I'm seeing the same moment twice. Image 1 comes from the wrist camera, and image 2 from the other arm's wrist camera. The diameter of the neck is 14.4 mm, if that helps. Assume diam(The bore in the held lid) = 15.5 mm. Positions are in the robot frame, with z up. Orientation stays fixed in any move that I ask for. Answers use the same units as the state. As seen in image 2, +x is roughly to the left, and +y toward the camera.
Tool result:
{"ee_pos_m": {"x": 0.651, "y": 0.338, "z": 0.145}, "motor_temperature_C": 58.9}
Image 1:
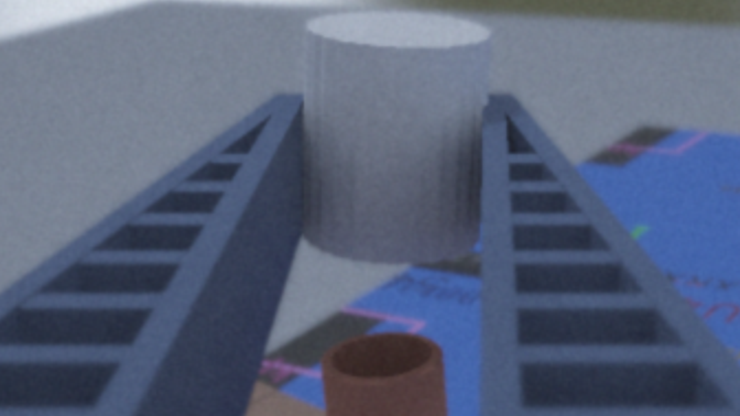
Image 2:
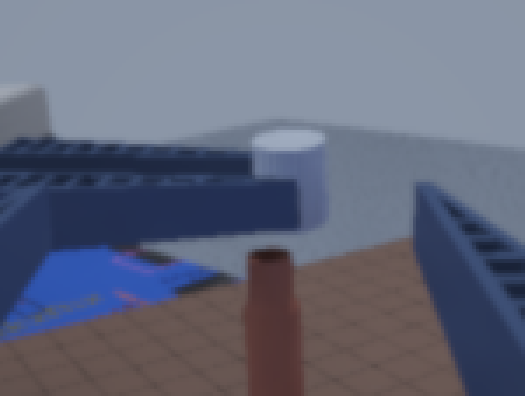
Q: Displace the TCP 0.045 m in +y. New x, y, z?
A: {"x": 0.651, "y": 0.383, "z": 0.145}

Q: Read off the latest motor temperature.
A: 58.9 C
